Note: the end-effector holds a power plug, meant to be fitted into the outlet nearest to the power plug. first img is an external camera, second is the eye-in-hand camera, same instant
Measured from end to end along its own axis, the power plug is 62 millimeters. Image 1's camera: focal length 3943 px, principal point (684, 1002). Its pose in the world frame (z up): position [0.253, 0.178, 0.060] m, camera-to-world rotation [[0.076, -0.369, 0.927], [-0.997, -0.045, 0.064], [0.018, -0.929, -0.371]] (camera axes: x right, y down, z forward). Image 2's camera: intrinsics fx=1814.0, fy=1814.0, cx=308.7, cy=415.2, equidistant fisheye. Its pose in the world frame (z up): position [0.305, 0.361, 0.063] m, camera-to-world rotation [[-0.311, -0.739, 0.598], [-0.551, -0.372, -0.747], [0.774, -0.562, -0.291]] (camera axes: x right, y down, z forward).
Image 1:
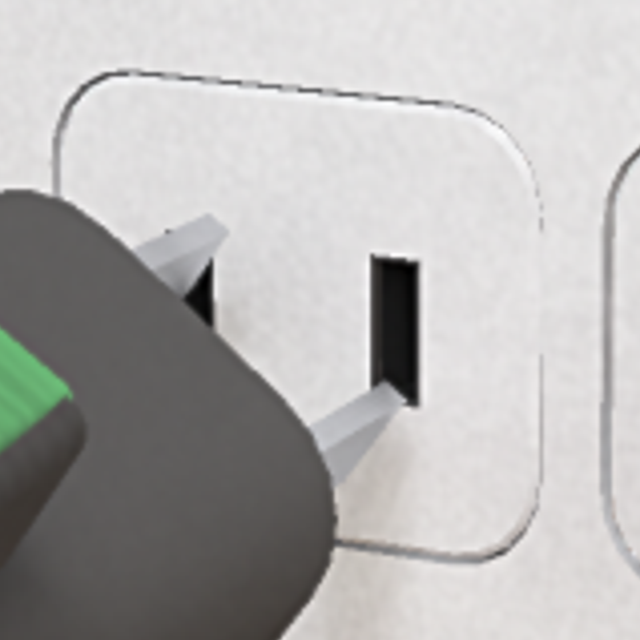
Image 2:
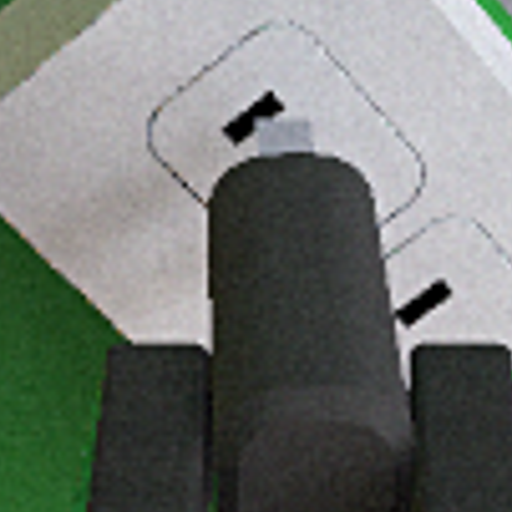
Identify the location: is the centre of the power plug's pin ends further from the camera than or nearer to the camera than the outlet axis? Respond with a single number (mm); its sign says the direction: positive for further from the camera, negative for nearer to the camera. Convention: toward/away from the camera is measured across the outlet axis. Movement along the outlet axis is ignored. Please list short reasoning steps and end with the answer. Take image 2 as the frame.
Image 2: tip at (283, 170), outlet at (286, 155)
Image 1: tip at (280, 346), outlet at (291, 318)
Let g be the gap along the axis, d the offset away from image 2's camera, and s the offset to the right in image 2
s ≈ -0.7 mm
In image 2 it looks 1.7 mm out along the axis: 0.42 g + 0.91 d = 1.7
In image 1 it looks 1.0 mm out along the axis: 0.56 g - 0.5 d - 0.66 s = 1.0
Solving: g = 1.9 mm, d = 1.0 mm
Answer: 1.0
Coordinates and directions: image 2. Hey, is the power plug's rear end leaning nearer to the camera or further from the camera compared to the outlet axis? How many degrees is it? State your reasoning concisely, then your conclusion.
Tip at (283, 170)
50 mm back along its center line: (308, 432)
If it were straight, that would be at (317, 392)
The difference has a component of 39.2 px further from the camera
At about 8.73 px/mm, that's 39.2 / 8.73 = 4.5 mm
Its rear end leans asin(4.5 / 50) = 5° that way, so its tip points nearer to the camera
Answer: further, 5°
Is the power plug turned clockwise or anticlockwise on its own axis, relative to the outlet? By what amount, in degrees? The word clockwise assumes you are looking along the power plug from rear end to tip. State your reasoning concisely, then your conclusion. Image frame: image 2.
Across its tip, its midline runs from (256, 170) to (309, 169)
Matched to the outlet, that would run from (262, 184) to (303, 155)
So it's rolled about 39° clockwise
Answer: clockwise, 39°
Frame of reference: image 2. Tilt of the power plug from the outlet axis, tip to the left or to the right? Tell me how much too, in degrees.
right, 2°
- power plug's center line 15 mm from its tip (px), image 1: (134, 426)
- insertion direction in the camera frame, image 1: [0.45, -0.32, 0.83]
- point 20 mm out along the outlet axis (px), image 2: (299, 230)
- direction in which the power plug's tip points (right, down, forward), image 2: [-0.06, -0.62, 0.78]
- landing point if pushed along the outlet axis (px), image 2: (282, 163)
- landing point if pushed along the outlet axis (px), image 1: (299, 339)
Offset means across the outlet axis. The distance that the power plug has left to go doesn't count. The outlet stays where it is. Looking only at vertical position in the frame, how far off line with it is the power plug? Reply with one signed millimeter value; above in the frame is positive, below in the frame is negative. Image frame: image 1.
-1.2 mm
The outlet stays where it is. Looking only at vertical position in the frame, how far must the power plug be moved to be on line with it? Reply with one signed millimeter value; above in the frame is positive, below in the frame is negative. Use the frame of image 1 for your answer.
+1.2 mm
